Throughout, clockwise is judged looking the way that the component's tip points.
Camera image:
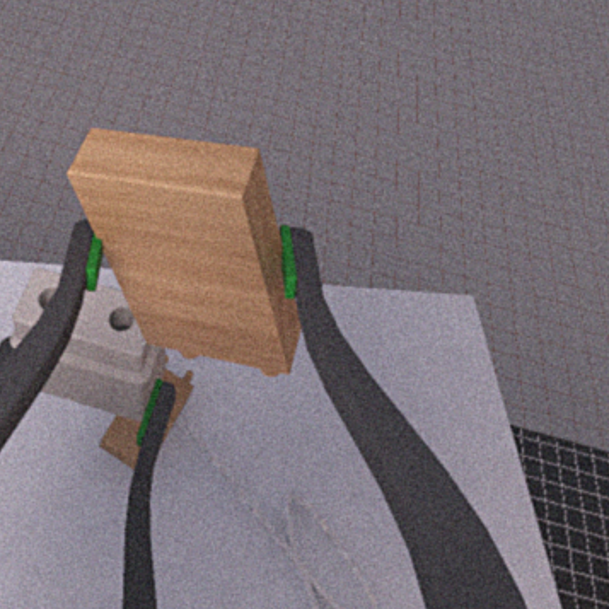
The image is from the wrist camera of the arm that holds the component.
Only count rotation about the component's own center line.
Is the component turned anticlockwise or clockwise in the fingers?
clockwise
